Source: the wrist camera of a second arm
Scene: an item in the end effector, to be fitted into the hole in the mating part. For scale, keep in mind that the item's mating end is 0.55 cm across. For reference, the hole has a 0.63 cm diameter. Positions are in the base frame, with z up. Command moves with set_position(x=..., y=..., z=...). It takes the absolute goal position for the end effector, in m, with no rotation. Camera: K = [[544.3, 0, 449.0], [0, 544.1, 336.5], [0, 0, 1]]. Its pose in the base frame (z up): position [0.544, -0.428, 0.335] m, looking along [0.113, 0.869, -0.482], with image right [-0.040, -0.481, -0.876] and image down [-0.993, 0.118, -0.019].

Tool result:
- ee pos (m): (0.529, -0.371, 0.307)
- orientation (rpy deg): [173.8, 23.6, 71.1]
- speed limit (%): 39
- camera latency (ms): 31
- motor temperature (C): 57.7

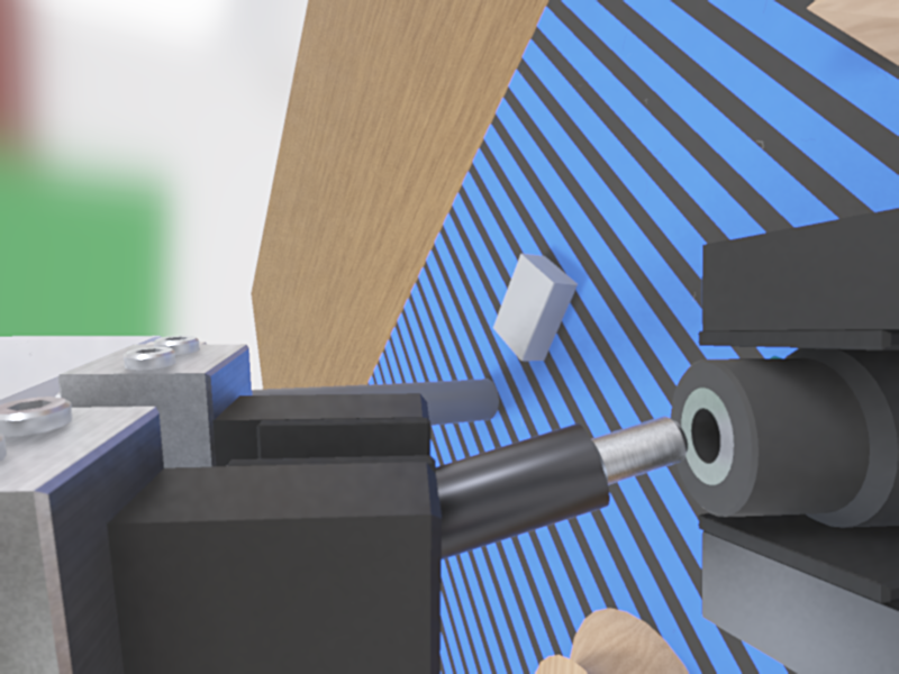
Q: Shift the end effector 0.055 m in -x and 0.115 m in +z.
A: set_position(x=0.474, y=-0.371, z=0.422)

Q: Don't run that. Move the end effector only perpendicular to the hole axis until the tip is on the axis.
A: set_position(x=0.529, y=-0.373, z=0.308)
